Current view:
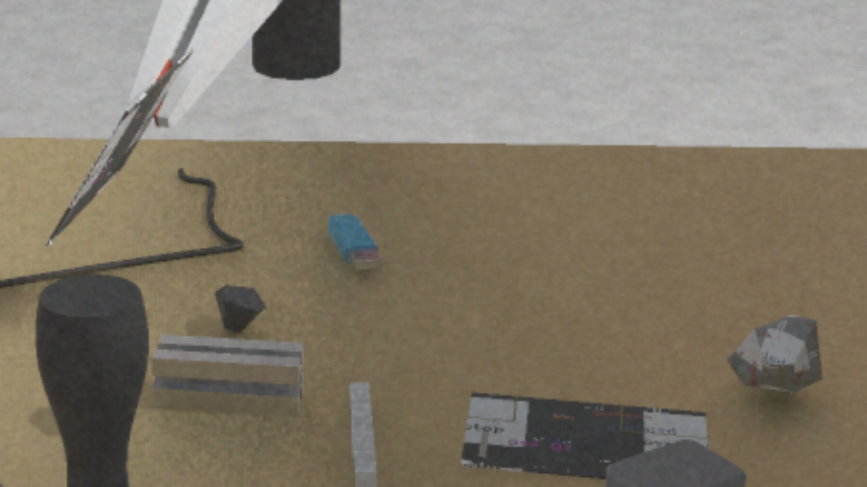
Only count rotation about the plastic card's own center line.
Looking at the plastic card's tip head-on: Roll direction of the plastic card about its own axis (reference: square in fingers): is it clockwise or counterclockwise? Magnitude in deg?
clockwise, 31°
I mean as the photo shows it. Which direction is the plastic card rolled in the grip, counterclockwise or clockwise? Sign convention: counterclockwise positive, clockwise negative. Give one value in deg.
-31
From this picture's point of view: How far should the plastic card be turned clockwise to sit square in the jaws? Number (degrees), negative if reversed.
-31
